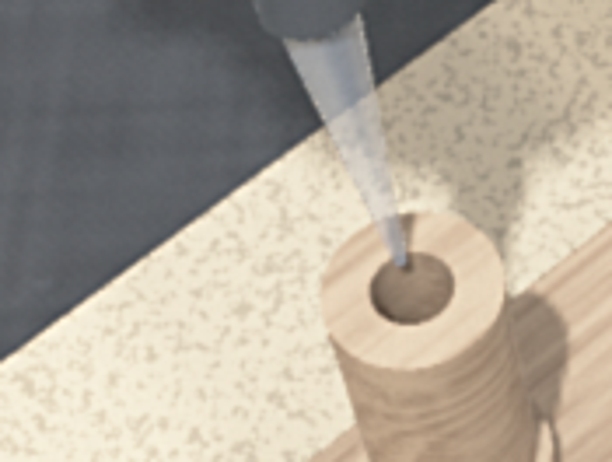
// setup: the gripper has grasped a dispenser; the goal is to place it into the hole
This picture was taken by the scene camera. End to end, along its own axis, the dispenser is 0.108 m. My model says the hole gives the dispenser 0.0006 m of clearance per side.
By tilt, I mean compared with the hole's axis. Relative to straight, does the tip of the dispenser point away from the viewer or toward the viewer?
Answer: toward
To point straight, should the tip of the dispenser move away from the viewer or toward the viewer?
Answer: away
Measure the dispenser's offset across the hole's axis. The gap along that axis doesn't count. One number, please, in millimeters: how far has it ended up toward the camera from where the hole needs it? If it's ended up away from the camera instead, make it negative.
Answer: -4.2 mm
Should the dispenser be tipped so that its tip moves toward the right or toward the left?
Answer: Its tip should move toward the left.
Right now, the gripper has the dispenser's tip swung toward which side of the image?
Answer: Right
